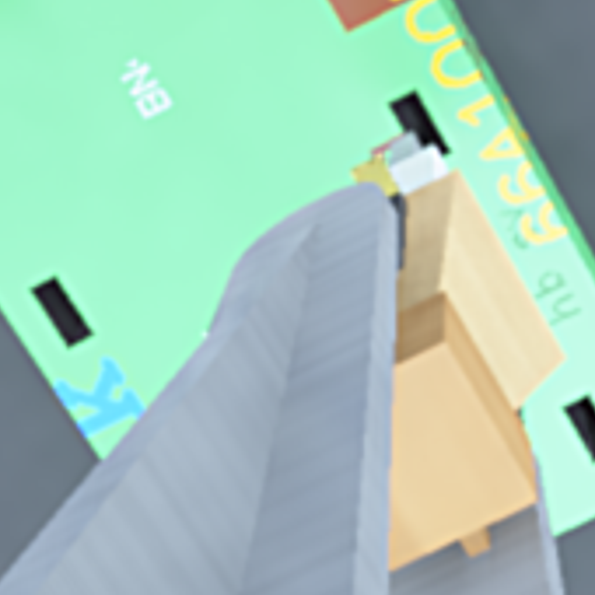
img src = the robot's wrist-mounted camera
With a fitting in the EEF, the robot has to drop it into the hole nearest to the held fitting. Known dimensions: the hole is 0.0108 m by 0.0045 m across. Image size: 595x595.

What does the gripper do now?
It's lined up and straight, so guide it straight in.

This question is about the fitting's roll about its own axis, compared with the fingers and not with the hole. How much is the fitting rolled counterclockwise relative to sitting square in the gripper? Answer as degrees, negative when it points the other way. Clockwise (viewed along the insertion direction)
0

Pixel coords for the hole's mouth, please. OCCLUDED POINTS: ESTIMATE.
x=419, y=128

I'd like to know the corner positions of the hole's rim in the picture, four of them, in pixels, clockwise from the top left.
x=388, y=104, x=415, y=89, x=451, y=152, x=423, y=166

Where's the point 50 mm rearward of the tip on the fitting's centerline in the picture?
x=410, y=354

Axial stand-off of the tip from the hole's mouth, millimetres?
14.6 mm

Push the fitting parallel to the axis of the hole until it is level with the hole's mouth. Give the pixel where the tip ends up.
x=419, y=128

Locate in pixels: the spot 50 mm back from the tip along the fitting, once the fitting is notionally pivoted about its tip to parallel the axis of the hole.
x=410, y=354
